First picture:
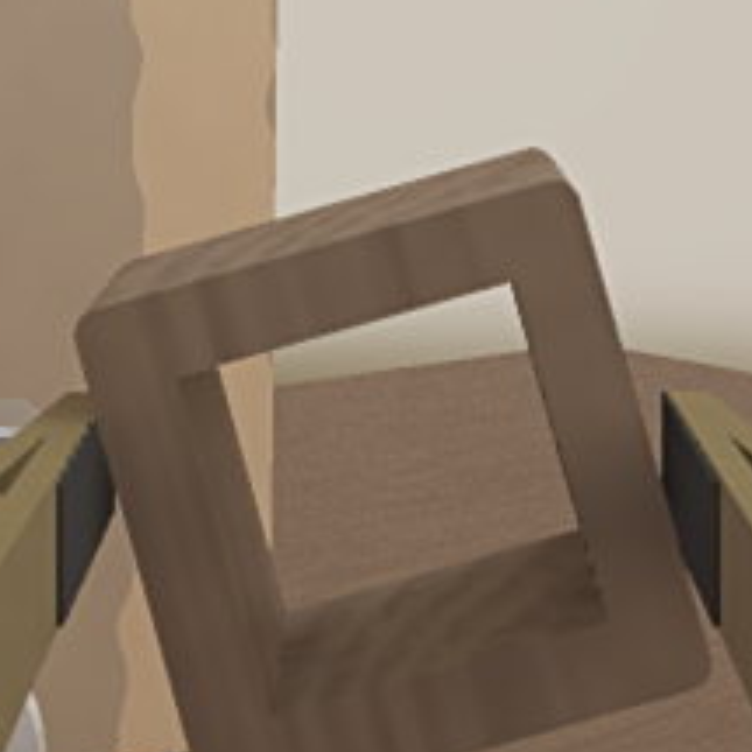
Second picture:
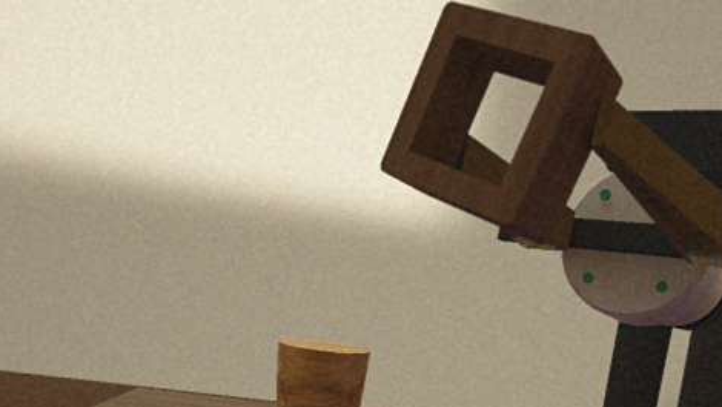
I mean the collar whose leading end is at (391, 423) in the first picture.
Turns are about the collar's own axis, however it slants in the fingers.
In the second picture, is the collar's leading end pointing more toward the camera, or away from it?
toward
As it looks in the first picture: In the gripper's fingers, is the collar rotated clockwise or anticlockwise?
anticlockwise
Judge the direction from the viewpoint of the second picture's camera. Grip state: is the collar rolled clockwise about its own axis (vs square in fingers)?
yes
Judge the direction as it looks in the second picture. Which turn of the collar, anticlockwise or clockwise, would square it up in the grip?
anticlockwise
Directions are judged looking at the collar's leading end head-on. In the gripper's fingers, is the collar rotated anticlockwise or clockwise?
clockwise
